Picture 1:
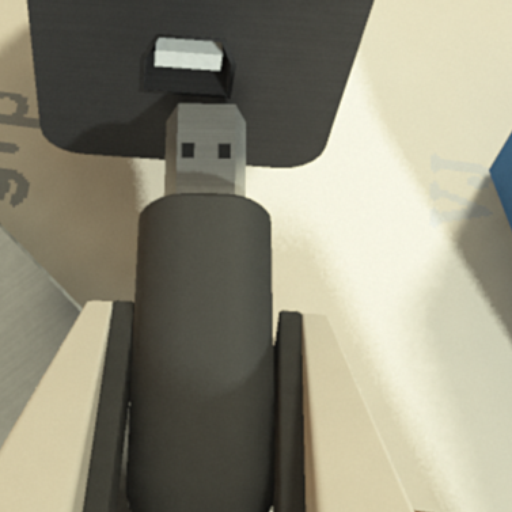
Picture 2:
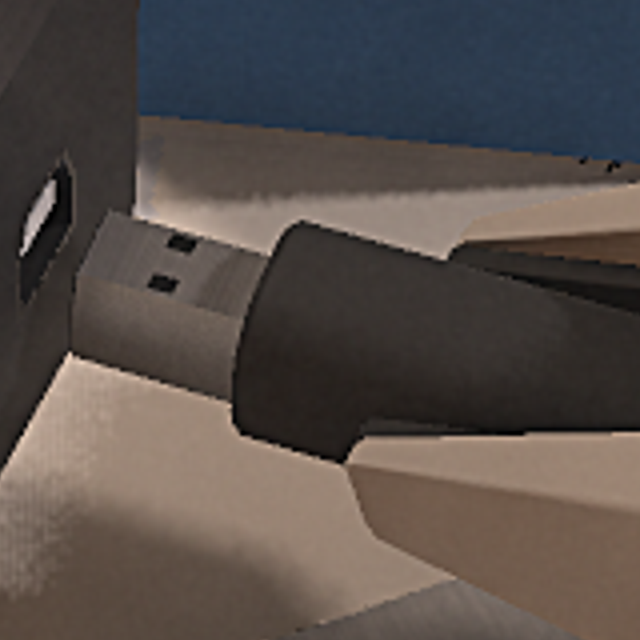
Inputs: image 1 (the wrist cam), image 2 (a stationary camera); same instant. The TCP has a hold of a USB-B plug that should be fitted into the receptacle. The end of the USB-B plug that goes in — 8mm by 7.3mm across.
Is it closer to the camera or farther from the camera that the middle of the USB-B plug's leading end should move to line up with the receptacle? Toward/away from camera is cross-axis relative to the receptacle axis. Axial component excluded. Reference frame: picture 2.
closer
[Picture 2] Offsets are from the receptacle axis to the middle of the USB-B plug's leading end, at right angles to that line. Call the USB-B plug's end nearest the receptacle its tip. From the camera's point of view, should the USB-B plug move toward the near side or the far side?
Toward the near side.
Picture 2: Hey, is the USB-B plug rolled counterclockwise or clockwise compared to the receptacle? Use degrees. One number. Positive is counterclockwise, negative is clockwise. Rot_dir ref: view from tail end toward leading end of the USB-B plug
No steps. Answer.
+3
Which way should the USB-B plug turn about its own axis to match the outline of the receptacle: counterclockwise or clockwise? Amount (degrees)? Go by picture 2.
clockwise, 3°
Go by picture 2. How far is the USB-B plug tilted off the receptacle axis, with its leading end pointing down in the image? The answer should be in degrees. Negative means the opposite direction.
0
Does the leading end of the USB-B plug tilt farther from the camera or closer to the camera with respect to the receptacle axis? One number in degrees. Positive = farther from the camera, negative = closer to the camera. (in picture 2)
-2
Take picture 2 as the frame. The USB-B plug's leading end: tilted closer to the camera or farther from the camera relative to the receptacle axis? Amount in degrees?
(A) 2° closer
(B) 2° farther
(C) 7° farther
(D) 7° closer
A
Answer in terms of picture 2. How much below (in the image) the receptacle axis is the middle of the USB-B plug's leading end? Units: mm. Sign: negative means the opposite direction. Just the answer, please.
+2.1
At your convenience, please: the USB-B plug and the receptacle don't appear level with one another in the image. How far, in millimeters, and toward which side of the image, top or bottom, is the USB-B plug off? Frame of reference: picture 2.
Toward the bottom, 2.1 mm
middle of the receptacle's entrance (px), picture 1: (187, 66)
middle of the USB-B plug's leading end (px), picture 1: (205, 124)
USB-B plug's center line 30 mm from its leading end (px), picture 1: (201, 401)
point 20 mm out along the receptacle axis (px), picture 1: (176, 244)
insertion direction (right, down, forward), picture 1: [0.07, -0.90, 0.43]
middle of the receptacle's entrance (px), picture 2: (45, 228)
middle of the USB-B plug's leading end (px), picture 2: (90, 276)
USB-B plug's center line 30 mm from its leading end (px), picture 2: (529, 402)
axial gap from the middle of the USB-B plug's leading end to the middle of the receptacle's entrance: 2.1 mm
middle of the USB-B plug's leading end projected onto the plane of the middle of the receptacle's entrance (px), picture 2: (60, 267)
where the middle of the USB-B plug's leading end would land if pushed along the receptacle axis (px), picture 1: (206, 107)
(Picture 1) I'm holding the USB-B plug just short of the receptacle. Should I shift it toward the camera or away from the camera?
I should shift it toward the camera.
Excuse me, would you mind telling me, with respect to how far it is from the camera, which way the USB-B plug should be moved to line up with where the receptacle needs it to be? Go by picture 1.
Nearer the camera
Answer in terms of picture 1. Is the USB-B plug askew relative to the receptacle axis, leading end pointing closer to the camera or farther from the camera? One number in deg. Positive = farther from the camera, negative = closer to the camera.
-1
